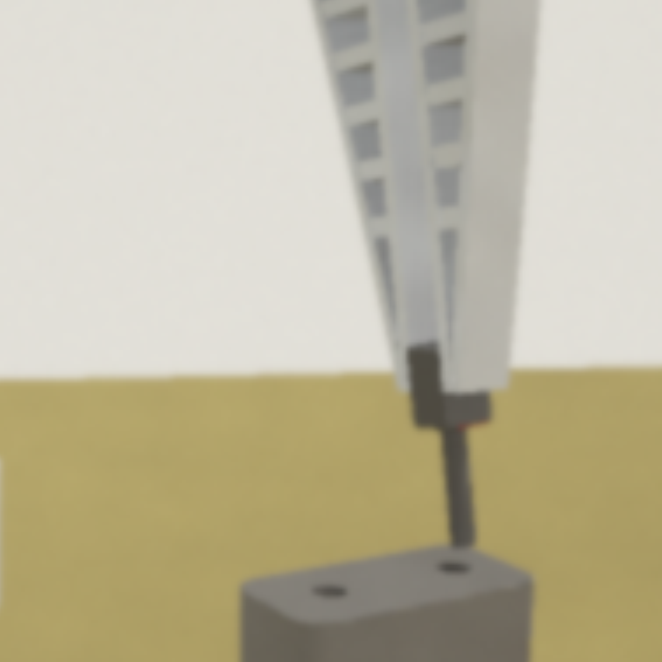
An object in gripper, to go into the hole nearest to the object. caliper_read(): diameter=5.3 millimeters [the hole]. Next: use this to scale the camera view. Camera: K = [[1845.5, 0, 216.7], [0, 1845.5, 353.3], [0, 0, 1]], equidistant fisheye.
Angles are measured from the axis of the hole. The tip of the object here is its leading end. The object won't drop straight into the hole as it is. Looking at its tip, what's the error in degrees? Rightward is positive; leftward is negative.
+7.2°
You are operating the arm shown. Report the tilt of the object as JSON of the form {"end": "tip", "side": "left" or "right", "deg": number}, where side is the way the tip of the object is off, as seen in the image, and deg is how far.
{"end": "tip", "side": "right", "deg": 7.2}
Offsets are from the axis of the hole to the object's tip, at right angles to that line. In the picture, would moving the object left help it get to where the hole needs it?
Yes
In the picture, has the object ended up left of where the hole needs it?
No
